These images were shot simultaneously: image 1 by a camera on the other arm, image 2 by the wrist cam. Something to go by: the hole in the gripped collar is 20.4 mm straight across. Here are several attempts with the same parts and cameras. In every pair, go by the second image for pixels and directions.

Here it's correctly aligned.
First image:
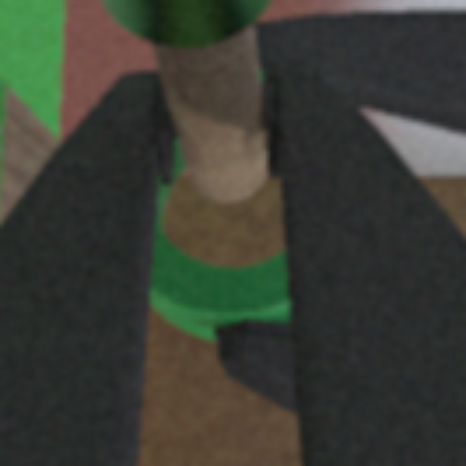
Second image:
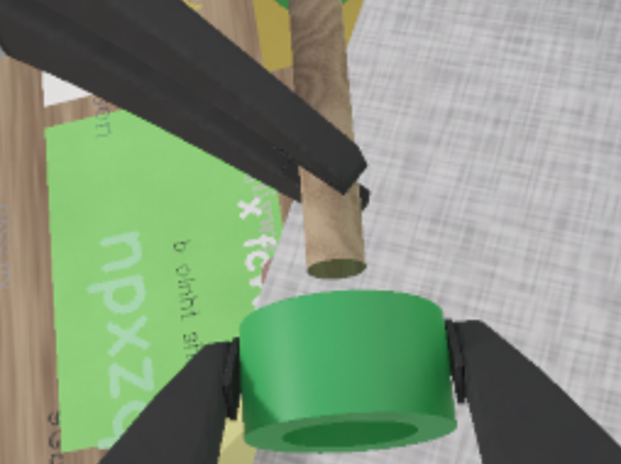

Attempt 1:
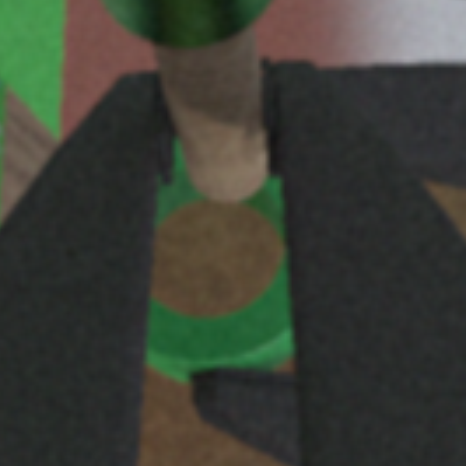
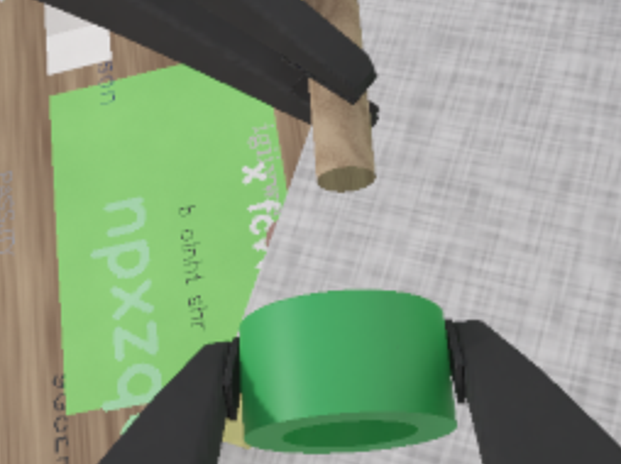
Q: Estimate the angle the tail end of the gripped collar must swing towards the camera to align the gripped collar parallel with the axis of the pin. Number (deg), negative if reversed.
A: 0
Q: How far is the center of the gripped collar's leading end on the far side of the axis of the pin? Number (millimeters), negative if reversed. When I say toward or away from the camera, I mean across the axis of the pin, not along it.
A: +4
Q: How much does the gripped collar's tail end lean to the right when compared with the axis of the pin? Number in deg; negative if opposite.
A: 0
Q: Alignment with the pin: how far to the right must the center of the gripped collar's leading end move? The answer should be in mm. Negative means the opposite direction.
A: +3
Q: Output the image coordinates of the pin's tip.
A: (346, 179)
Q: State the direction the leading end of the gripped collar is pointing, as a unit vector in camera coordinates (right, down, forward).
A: [-0.05, -0.93, 0.37]
